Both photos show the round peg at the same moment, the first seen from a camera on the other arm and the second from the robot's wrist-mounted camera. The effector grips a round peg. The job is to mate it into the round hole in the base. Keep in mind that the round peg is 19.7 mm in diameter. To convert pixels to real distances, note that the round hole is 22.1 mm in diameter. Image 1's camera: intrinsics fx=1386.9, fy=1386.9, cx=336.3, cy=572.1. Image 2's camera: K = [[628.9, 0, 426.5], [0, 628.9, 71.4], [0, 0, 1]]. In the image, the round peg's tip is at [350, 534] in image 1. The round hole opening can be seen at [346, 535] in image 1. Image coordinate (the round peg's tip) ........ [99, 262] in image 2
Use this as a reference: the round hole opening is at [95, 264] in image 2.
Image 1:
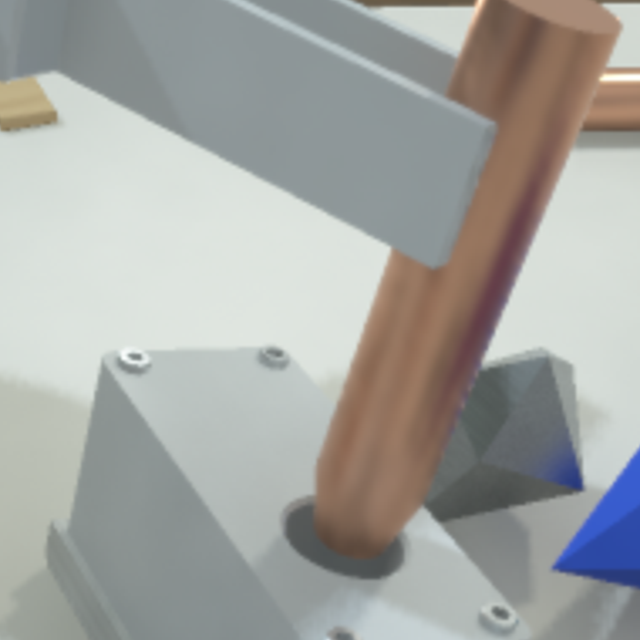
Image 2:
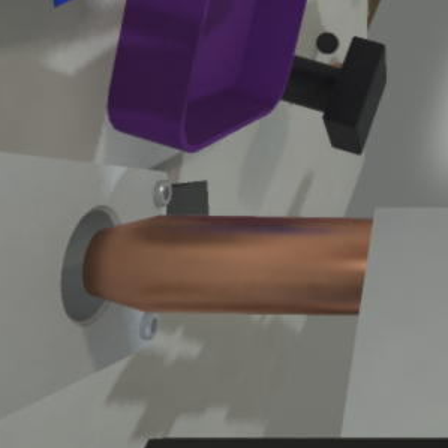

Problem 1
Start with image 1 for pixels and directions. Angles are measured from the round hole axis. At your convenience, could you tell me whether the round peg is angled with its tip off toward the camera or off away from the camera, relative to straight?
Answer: Away

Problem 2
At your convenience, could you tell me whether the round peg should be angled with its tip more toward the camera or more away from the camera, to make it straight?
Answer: Toward
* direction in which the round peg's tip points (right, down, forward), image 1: [-0.29, 0.74, 0.60]
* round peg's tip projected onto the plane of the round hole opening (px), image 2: [96, 261]
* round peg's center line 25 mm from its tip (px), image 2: [219, 263]

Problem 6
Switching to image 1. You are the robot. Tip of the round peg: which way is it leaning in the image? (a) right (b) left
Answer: b

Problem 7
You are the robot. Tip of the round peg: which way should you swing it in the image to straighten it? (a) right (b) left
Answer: a
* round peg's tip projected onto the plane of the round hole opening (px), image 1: [349, 536]
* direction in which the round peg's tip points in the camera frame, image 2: [-1.00, -0.02, -0.02]
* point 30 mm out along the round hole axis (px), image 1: [396, 390]
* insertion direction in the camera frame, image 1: [-0.27, 0.77, 0.57]
